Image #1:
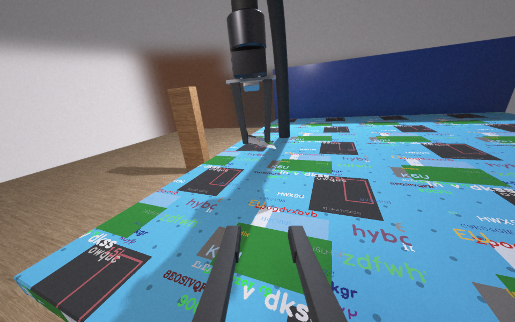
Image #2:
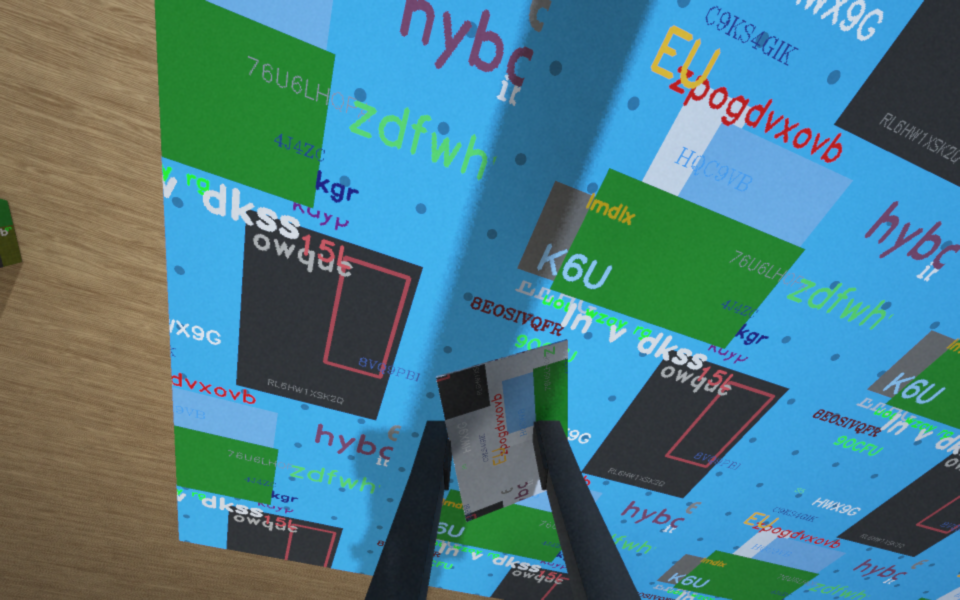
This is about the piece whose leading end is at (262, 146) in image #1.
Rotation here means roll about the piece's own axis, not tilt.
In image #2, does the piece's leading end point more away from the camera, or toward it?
away
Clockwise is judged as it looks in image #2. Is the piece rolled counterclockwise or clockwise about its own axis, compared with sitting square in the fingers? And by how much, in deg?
counterclockwise, 17.6 degrees
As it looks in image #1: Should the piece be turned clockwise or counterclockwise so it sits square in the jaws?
counterclockwise
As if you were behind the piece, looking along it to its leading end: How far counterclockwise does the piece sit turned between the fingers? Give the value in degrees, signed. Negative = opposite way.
17.6
